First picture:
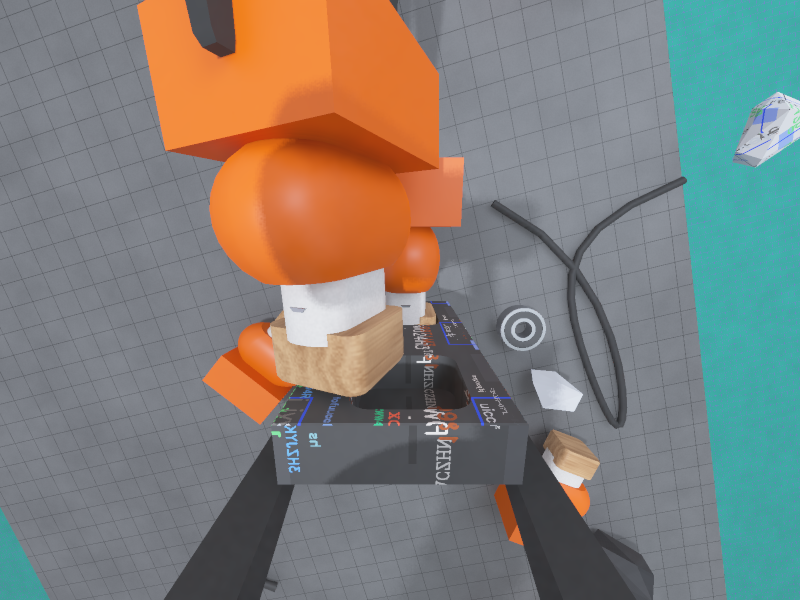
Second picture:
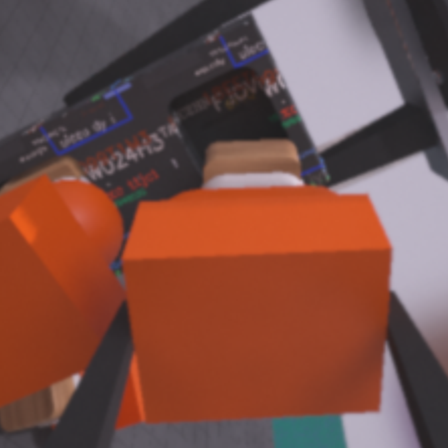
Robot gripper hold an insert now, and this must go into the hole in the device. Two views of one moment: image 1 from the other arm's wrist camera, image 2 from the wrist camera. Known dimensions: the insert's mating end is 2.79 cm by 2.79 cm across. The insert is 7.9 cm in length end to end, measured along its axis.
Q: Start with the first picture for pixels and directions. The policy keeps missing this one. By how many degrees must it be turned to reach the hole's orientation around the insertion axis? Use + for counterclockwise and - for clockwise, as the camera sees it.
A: 24°
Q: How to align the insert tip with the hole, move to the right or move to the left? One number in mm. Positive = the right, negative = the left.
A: 18.3
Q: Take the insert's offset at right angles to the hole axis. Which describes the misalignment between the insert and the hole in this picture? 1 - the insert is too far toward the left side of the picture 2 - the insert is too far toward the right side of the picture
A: 1
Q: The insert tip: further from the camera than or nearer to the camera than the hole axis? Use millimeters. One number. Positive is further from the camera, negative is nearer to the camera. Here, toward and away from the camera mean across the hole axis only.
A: 2.6
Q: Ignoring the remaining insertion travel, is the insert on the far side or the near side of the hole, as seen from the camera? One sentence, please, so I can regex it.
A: It is on the far side.
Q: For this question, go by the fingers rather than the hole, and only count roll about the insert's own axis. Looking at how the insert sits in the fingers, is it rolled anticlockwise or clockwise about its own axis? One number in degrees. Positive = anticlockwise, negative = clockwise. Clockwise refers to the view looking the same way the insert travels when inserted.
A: 0
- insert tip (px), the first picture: [344, 366]
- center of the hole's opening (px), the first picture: [408, 377]
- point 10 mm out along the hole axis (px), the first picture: [409, 345]
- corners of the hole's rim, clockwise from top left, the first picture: [361, 355], [453, 355], [476, 409], [345, 409]
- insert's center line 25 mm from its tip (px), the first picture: [337, 280]
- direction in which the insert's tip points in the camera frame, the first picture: [0.03, 0.97, 0.23]
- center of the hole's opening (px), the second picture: [228, 126]
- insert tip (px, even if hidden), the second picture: [252, 180]
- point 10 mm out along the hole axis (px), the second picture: [227, 136]
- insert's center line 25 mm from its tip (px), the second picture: [254, 217]
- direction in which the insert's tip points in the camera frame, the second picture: [-0.04, -0.43, 0.90]
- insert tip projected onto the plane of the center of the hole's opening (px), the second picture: [252, 177]
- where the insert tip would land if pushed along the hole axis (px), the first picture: [345, 376]
